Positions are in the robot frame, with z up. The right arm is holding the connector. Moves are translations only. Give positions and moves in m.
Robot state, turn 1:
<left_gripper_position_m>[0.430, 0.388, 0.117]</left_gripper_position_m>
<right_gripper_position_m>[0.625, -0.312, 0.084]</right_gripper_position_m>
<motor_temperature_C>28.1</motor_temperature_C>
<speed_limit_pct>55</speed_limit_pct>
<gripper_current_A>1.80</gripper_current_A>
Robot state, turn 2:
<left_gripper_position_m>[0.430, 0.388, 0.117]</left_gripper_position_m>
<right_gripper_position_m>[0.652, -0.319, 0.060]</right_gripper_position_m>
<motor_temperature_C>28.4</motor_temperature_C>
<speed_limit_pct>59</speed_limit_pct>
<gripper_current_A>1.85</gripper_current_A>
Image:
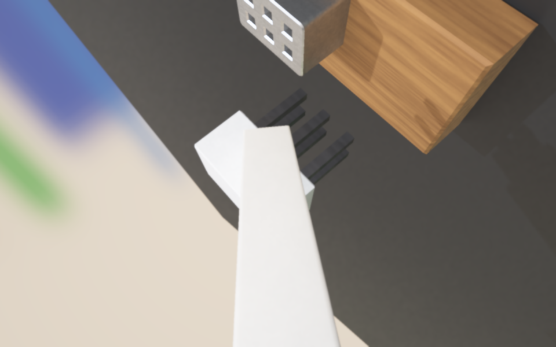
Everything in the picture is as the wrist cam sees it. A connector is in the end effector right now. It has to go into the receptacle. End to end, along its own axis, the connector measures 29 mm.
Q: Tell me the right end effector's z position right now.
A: 0.060
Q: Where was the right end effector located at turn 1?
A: [0.625, -0.312, 0.084]
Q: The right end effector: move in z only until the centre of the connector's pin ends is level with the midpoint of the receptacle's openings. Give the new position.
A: [0.652, -0.319, 0.050]
